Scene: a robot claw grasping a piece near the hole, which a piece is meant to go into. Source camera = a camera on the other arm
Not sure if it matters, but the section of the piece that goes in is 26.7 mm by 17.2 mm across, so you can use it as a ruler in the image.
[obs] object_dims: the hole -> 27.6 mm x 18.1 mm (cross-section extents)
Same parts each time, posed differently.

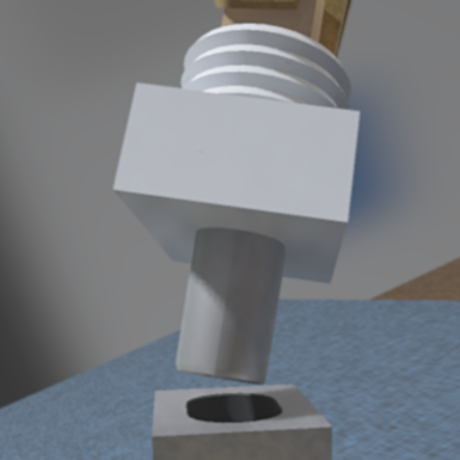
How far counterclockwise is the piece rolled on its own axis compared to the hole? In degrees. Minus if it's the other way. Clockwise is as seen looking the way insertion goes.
-10.5
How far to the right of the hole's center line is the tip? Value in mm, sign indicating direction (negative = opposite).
-2.1
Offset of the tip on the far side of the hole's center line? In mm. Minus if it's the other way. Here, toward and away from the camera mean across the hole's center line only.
-2.4
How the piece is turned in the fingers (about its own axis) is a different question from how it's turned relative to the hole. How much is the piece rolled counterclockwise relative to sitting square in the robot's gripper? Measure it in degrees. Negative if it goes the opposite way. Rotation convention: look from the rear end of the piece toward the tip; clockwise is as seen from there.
10.4
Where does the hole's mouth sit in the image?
[232, 406]

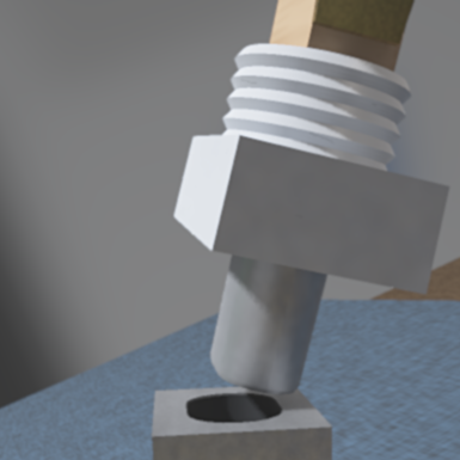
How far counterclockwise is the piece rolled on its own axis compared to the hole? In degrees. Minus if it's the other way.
5.8
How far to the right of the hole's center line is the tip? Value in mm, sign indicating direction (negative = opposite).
4.2
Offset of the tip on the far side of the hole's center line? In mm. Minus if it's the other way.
7.1
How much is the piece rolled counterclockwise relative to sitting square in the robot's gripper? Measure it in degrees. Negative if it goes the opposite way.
5.8
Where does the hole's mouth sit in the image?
[232, 406]

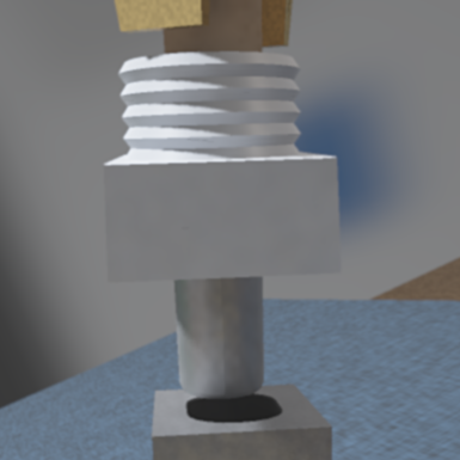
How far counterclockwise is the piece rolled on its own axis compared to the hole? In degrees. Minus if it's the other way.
-0.9
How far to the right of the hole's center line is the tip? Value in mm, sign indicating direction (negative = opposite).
-2.2
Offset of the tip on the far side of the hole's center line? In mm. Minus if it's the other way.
6.4
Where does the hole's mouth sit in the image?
[232, 406]
